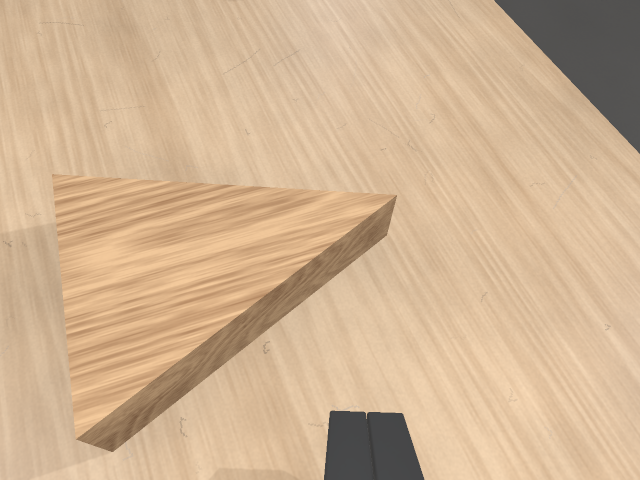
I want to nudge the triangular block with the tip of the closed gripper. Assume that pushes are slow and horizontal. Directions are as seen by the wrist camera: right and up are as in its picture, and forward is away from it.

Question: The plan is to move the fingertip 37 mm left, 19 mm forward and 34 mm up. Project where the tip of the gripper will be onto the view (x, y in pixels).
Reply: [205, 284]

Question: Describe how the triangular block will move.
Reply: It slides along with almost no turn.
